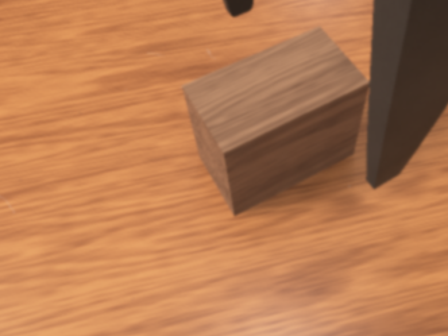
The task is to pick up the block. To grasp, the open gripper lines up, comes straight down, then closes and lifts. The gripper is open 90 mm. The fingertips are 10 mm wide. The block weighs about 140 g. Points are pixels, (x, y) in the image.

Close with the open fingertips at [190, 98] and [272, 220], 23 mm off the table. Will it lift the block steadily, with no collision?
Yes.
